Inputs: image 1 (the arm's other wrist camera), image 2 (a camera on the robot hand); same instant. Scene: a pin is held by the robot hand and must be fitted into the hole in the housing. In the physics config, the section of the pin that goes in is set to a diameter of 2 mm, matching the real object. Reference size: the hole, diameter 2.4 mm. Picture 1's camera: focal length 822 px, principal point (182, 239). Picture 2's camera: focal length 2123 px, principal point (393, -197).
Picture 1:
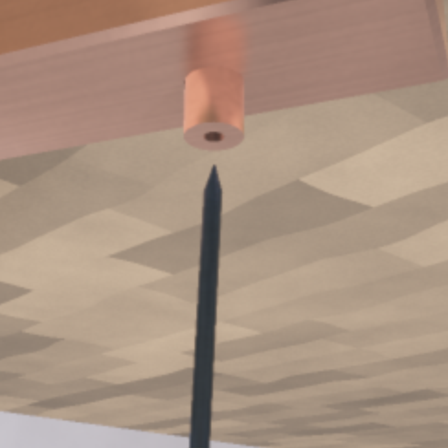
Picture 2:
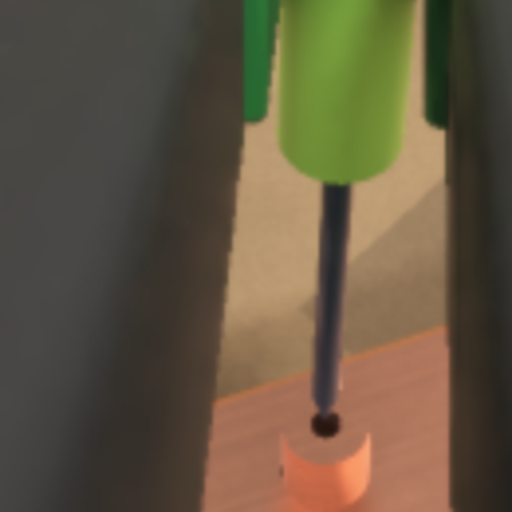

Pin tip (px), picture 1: (214, 165)
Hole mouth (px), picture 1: (213, 136)
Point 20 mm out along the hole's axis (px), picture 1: (211, 312)
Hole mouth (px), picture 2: (326, 423)
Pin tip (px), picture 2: (323, 417)
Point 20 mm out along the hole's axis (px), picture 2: (325, 271)
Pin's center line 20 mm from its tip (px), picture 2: (333, 246)
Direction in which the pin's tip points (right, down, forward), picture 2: [-0.05, 0.75, 0.65]
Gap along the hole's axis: 4 mm
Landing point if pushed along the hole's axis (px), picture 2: (324, 448)
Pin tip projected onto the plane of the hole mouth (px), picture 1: (214, 128)
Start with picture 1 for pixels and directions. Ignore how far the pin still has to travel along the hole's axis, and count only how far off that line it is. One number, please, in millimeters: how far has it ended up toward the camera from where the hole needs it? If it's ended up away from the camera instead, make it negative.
+2 mm
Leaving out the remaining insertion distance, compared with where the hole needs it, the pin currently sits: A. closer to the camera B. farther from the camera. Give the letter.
A
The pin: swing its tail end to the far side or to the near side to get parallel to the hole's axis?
Near side
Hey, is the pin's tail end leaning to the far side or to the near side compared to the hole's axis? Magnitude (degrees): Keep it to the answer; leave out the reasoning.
3° to the far side
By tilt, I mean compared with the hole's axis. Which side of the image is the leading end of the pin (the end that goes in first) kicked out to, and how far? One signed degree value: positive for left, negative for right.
-2°
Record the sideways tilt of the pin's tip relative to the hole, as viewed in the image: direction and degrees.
Right, 2°
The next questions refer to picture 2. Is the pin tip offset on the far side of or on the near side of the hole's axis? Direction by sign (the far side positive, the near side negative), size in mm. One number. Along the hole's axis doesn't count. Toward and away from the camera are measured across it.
-2
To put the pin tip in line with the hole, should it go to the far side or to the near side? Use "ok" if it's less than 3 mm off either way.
ok
